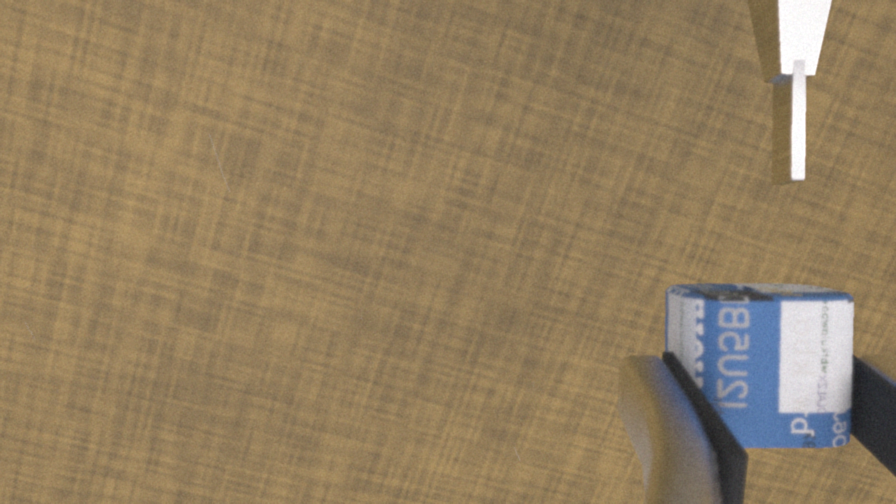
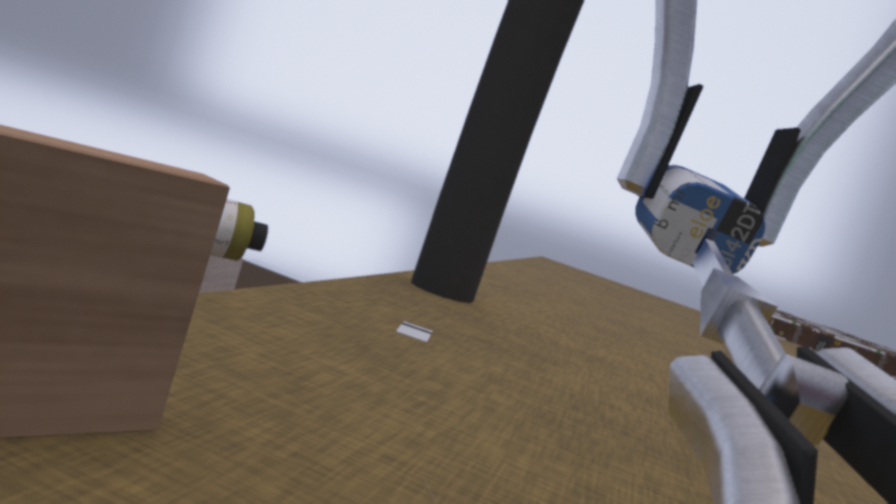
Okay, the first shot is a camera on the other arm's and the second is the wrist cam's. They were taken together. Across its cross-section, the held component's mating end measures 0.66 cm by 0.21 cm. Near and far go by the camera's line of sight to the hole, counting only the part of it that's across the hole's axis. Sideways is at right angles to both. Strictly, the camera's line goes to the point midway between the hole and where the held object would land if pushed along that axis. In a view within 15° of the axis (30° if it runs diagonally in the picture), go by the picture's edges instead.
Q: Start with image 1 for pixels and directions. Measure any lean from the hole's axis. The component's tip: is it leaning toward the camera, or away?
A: toward
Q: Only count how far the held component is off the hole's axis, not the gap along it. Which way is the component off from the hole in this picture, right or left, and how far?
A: Right, 6.4 mm
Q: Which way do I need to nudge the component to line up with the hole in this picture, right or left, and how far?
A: Left, 6.4 mm
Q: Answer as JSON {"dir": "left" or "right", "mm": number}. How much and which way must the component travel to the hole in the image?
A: {"dir": "left", "mm": 6.4}
